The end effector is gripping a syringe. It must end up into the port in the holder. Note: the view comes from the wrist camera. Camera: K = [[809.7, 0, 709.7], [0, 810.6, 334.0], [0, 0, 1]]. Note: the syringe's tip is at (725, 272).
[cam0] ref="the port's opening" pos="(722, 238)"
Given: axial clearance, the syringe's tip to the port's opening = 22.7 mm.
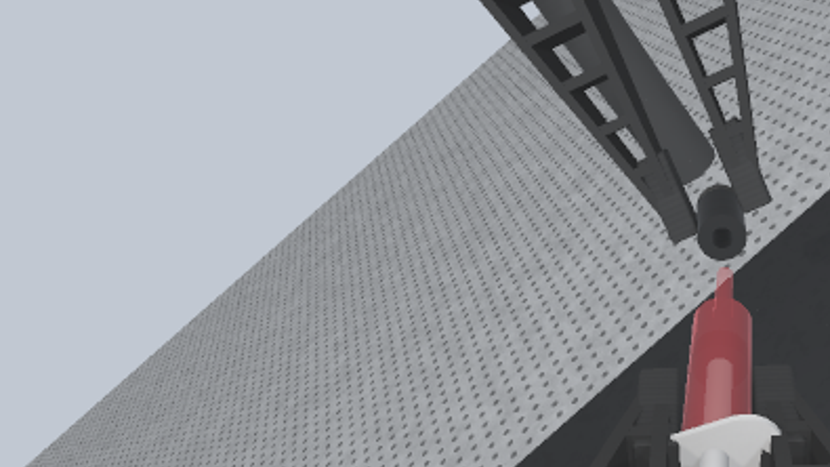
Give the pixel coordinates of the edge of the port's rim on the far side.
(723, 248)
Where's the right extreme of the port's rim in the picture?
(733, 237)
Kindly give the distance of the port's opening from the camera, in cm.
23.7 cm
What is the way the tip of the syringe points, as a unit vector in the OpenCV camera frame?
[0.04, -0.58, 0.81]
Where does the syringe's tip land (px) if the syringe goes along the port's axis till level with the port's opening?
(722, 238)
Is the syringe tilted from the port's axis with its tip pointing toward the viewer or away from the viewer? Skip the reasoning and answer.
Toward
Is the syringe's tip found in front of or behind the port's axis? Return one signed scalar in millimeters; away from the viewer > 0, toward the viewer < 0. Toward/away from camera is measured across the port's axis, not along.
0.0
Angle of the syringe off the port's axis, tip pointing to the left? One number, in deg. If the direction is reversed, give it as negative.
-4
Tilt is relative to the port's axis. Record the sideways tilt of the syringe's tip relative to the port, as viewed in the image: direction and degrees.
Right, 4°
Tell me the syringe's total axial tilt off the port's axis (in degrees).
6°
